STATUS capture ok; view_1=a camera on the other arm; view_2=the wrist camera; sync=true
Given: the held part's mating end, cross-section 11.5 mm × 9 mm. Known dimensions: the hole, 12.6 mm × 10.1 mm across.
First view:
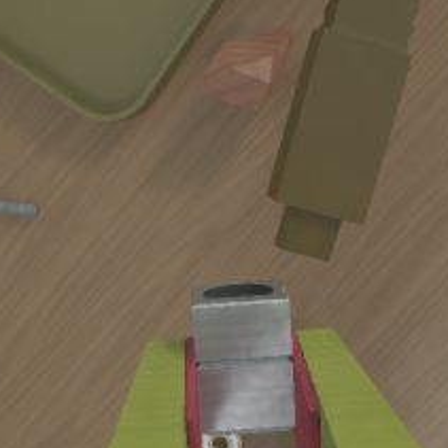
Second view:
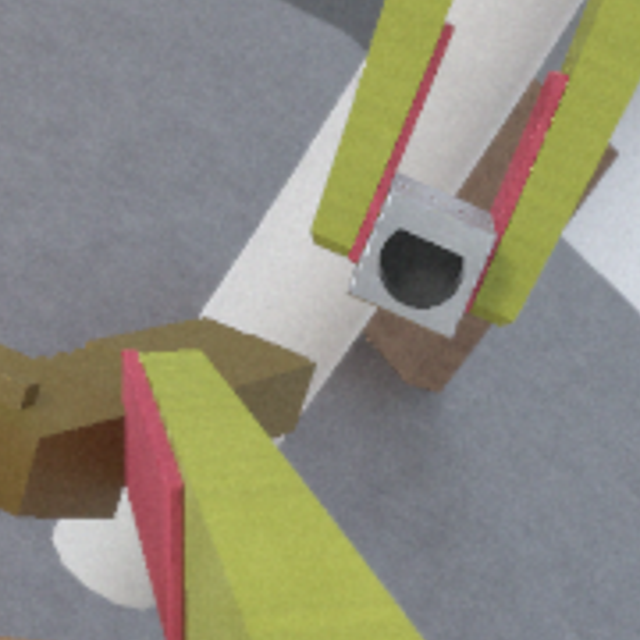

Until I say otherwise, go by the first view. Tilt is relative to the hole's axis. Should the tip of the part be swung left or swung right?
It should be swung right.
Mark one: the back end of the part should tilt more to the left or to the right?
left
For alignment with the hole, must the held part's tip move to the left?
Yes
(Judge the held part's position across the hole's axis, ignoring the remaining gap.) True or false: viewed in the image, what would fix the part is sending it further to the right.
False
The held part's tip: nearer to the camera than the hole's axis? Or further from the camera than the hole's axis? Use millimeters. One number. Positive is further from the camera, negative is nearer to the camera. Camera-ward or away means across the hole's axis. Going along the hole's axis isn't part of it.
22.7
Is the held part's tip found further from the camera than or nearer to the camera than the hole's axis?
Further
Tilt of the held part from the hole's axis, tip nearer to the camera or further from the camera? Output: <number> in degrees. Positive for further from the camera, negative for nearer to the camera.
-3
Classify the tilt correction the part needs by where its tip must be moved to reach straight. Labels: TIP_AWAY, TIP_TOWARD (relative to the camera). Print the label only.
TIP_AWAY
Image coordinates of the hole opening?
(238, 291)
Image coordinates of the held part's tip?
(301, 252)
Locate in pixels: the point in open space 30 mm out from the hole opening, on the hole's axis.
(225, 121)
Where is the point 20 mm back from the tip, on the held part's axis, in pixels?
(329, 155)
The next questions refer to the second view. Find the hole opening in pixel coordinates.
(421, 266)
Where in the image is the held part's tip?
(275, 366)
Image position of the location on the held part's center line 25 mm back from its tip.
(200, 387)
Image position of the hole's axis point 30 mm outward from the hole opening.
(419, 308)
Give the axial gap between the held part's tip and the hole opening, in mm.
2.0
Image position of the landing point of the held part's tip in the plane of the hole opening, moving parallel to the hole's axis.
(276, 363)
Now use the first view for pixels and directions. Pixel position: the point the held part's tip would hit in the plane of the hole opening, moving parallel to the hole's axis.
(302, 262)
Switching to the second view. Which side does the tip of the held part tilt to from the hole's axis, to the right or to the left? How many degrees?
19° right
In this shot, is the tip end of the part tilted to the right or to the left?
It's tilted to the right.
